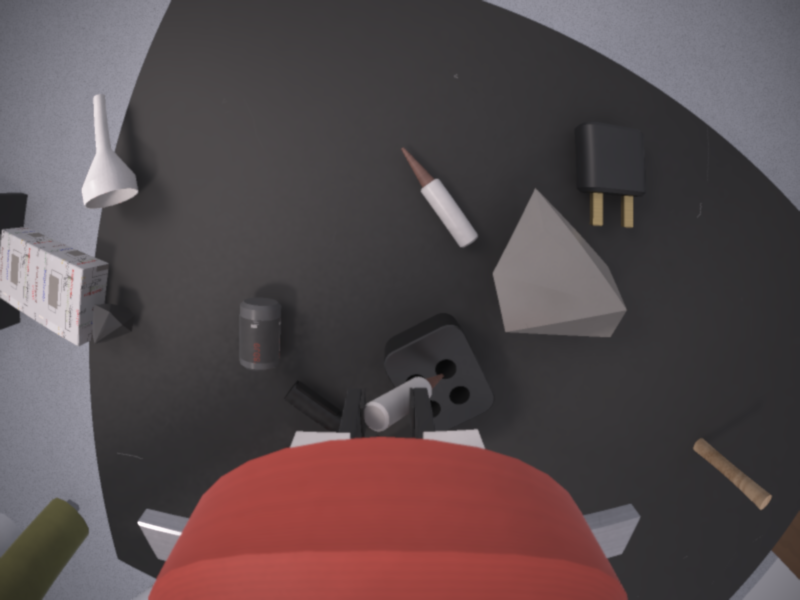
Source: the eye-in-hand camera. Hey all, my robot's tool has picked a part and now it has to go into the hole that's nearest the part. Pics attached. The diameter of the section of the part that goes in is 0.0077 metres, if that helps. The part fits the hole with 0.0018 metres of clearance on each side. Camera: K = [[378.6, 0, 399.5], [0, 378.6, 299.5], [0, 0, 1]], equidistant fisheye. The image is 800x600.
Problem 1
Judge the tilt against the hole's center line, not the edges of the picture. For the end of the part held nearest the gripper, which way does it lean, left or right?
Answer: left
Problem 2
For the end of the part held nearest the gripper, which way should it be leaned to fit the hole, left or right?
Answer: right
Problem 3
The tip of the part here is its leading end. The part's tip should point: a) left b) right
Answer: a
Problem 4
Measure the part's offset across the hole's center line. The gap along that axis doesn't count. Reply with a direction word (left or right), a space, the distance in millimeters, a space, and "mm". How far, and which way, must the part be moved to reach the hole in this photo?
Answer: right 2.9 mm
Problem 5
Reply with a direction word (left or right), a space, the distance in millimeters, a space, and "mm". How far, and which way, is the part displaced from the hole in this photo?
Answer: left 2.9 mm
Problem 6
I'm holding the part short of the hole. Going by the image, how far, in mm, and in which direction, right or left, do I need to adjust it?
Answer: 2.9 mm, right
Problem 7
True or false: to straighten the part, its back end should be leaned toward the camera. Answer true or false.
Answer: false
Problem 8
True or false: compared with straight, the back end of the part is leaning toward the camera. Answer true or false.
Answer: true
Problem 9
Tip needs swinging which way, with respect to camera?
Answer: Toward the camera.
